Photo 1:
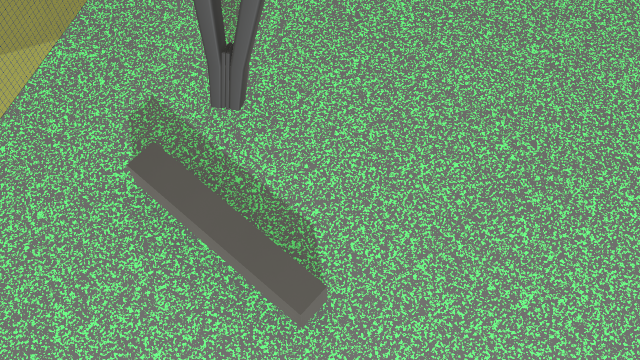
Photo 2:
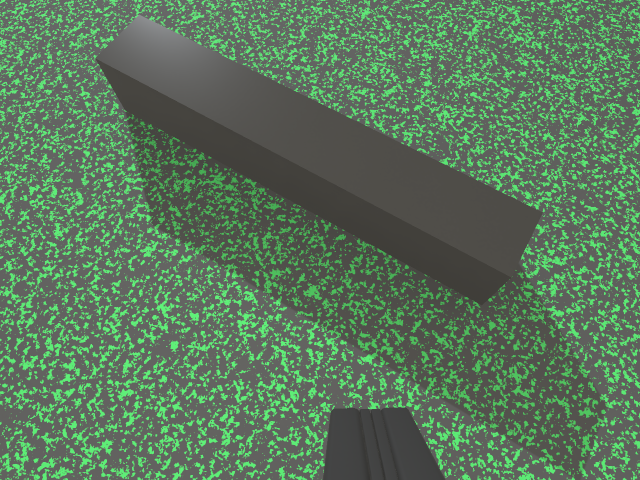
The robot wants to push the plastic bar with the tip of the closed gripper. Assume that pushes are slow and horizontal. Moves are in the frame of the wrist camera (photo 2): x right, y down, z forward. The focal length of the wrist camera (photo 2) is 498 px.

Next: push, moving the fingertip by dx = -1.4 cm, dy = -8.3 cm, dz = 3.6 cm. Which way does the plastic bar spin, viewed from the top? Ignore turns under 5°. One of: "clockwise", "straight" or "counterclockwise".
counterclockwise

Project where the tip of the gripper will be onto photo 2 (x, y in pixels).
(308, 99)

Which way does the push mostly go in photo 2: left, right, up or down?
up

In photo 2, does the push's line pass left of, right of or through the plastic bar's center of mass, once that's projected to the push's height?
Right of it

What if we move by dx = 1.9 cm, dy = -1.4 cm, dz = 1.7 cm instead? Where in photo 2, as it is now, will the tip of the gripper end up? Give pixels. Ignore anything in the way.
(440, 355)
